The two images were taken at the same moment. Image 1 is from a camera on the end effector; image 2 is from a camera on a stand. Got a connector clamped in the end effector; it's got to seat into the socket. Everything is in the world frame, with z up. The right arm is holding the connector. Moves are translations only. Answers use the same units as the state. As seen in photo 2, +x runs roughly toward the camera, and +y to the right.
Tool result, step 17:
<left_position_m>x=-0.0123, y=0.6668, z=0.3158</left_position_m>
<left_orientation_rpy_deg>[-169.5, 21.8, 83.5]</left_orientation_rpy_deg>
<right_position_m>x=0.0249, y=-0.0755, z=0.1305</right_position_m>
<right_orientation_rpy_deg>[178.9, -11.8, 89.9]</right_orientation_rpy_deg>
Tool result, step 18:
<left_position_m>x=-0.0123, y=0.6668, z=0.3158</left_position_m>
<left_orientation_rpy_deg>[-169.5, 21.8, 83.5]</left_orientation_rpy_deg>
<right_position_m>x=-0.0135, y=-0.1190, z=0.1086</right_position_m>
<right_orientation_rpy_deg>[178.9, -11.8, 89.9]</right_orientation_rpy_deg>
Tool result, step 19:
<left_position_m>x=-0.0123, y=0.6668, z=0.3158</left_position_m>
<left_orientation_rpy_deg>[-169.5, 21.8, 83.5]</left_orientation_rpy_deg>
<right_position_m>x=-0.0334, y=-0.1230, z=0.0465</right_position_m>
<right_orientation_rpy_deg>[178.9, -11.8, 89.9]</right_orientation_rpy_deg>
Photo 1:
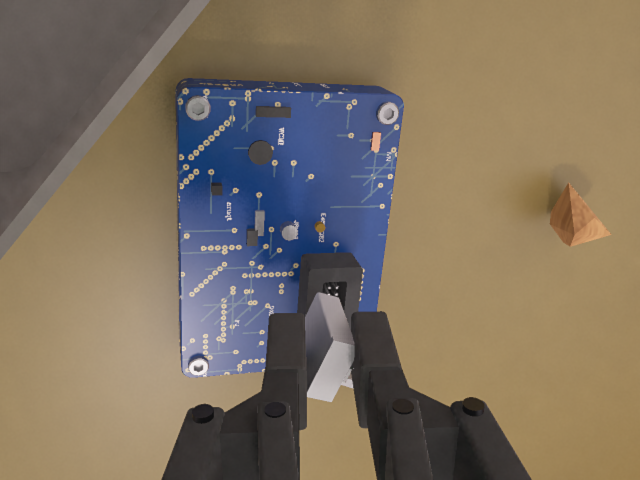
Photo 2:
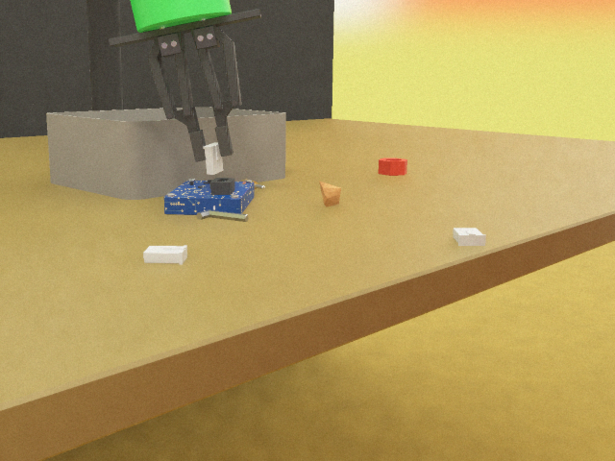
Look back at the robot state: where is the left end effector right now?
x=-0.0123, y=0.6668, z=0.3158
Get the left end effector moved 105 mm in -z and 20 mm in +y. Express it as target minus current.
x=0.0000, y=0.0200, z=-0.1050
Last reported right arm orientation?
[178.9, -11.8, 89.9]
